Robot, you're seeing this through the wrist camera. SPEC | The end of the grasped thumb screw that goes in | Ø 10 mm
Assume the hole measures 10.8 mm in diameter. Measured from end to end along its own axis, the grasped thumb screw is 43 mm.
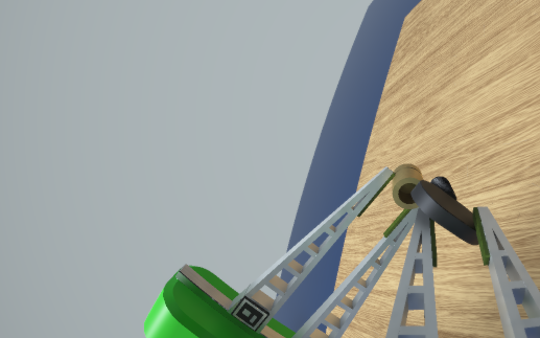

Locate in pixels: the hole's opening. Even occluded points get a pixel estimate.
(409, 193)
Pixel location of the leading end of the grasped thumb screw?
(439, 185)
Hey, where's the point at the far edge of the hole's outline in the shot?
(412, 203)
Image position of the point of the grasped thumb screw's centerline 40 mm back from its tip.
(454, 222)
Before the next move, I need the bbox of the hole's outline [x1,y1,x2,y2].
[398, 183, 421, 204]
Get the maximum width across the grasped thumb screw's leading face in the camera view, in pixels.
20 px
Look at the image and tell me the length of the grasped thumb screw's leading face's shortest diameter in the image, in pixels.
19 px
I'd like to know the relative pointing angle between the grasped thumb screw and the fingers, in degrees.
11°
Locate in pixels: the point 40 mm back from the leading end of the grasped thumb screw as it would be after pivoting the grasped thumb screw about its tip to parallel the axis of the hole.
(454, 222)
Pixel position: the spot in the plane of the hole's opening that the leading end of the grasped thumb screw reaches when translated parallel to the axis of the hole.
(439, 185)
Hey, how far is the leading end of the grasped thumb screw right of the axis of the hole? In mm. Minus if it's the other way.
14.7
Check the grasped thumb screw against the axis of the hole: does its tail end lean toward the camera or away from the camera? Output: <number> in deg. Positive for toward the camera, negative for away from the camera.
0
